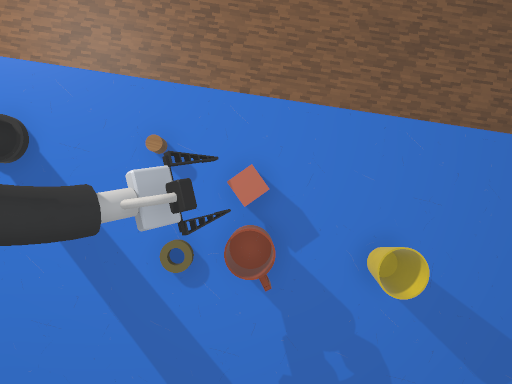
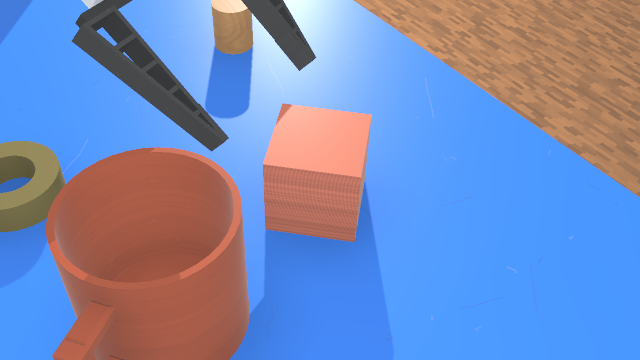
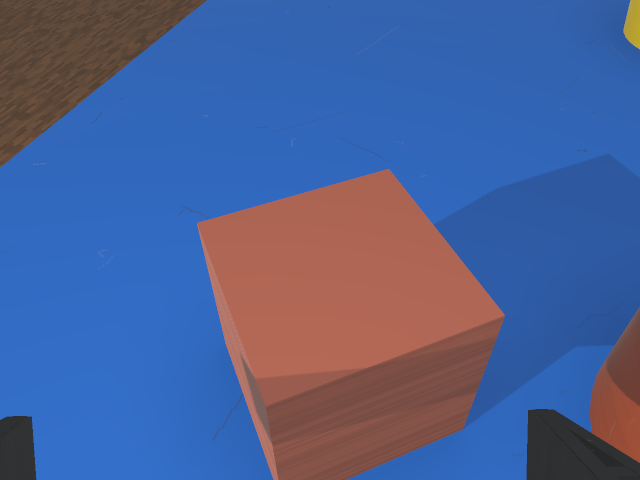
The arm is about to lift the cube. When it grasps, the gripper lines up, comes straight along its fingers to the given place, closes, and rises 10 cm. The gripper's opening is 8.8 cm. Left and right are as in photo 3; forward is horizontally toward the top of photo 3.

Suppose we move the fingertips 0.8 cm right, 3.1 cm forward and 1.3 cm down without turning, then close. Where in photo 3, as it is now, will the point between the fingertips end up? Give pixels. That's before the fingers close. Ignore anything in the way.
[323, 347]

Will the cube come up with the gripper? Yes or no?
Yes
